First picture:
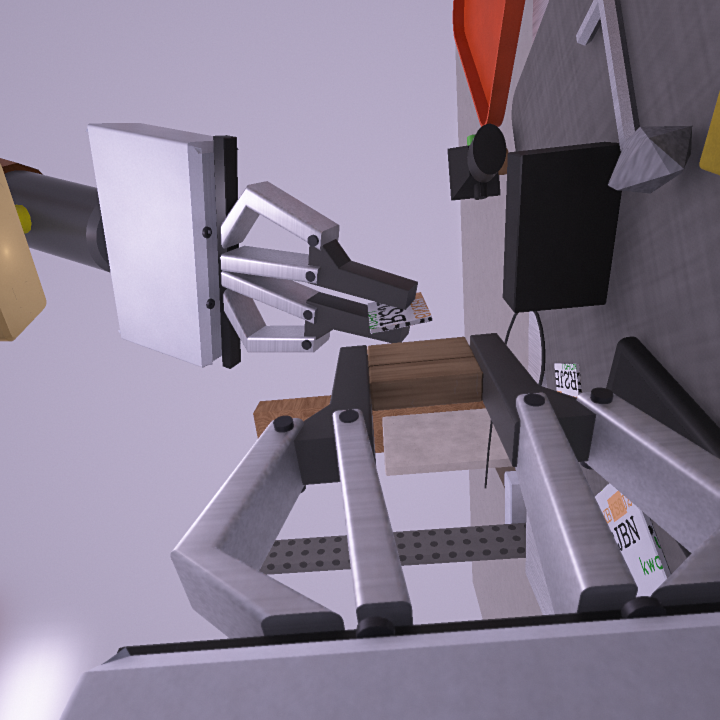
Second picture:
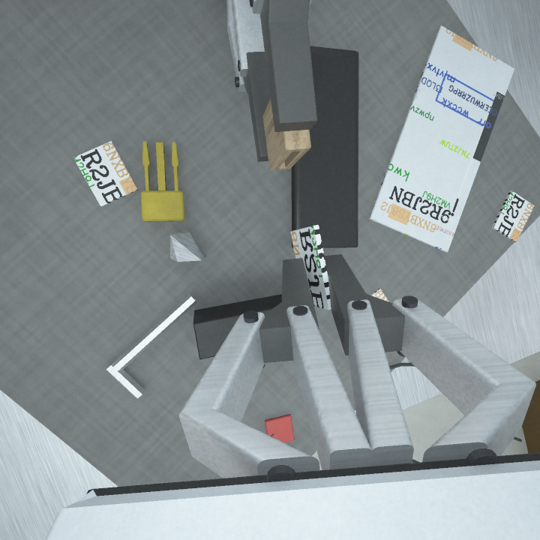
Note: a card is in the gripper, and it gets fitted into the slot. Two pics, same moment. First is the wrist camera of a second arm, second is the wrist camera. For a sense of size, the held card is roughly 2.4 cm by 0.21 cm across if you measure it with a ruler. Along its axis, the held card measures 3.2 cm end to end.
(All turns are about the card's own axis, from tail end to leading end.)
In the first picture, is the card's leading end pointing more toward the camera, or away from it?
Toward

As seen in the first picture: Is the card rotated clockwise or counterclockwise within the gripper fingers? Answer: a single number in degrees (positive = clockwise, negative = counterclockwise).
-19
